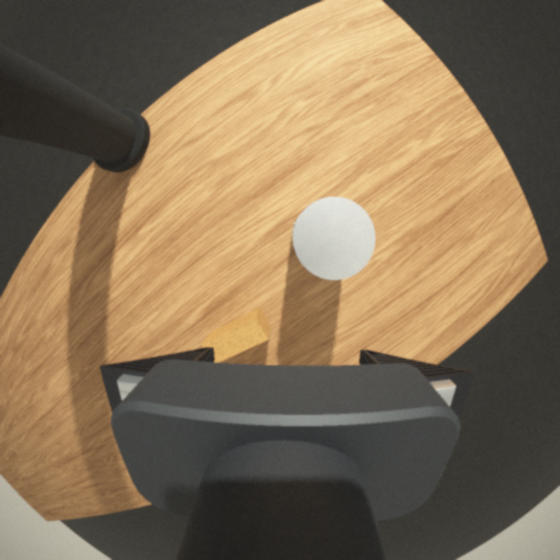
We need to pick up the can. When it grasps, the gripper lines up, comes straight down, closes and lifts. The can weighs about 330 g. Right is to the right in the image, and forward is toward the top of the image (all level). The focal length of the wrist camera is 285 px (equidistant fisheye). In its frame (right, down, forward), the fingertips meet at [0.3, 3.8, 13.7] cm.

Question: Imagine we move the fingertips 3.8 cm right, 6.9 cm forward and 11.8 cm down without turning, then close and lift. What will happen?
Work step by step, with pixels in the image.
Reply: Open fingertips: [289, 219] and [372, 222]
Their height above the table: 9.8 cm
Way in: clear.
The fingers overlap it by 2.4 cm from their tips.
Width at the pads: 6.1 cm
Once gripped, the pads press on it about 15° from head-on.
Weight: about 330 g
Center of mass: [325, 236], 1.5 cm horizontally from the middle of where it's gripped
The pads can hold that.
Answer: It's held firmly, and lifts cleanly.
